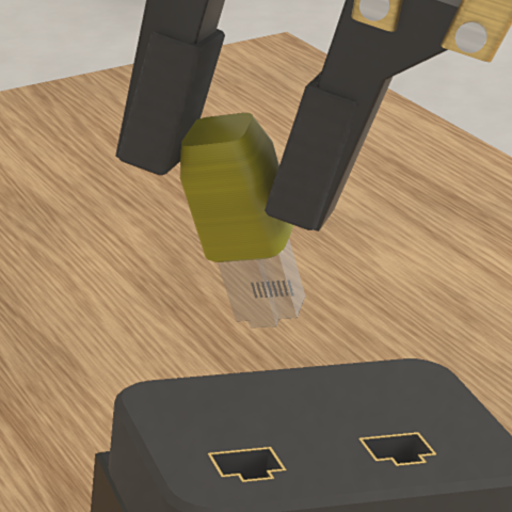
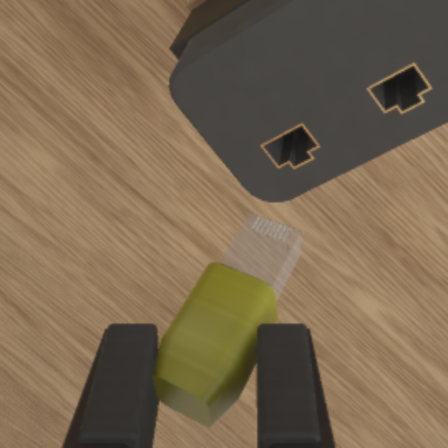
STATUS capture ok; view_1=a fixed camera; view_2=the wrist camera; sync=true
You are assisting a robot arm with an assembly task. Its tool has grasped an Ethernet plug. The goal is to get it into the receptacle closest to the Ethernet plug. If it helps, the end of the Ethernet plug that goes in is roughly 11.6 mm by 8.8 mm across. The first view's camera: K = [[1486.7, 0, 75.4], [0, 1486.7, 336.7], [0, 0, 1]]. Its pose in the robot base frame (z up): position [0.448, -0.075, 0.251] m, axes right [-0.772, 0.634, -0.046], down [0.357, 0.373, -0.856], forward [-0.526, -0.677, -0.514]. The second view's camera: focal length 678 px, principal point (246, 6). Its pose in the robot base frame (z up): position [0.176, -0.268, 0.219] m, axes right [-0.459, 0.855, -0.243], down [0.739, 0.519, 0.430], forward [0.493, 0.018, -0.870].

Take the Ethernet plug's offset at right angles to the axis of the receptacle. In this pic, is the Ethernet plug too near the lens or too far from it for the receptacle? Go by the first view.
Too far

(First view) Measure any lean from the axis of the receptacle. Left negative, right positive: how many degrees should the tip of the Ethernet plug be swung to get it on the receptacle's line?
-20.3°

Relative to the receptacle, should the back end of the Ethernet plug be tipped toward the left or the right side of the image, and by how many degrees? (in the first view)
Toward the right side, 20.3 degrees

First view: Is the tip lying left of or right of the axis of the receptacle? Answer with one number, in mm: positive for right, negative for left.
0

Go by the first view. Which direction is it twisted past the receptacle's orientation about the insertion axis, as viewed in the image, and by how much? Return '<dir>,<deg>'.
clockwise,36.0

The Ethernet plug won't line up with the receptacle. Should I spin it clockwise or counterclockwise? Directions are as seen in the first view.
Spin it 36.0° counterclockwise.

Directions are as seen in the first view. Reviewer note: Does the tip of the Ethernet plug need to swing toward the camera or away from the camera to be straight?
The tip needs to swing 8.4° toward the camera.

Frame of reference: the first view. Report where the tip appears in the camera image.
(270, 309)

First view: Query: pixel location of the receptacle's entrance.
(246, 461)

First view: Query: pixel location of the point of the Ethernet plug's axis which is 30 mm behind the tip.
(228, 168)

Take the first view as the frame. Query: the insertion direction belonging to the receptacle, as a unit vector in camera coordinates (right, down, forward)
[-0.06, 0.87, 0.49]

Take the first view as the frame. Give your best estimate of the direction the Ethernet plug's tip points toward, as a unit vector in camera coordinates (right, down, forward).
[0.31, 0.79, 0.53]

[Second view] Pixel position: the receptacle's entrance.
(290, 146)

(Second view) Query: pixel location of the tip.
(276, 231)

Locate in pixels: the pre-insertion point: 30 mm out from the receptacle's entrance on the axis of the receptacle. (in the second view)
(276, 225)

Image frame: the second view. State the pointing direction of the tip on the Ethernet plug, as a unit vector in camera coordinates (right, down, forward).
[0.45, -0.52, 0.72]

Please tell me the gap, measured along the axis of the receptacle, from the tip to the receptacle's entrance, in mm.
33 mm

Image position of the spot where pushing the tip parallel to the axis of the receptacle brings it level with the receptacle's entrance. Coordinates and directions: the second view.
(291, 143)

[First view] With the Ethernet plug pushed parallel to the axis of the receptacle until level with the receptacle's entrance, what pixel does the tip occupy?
(249, 459)
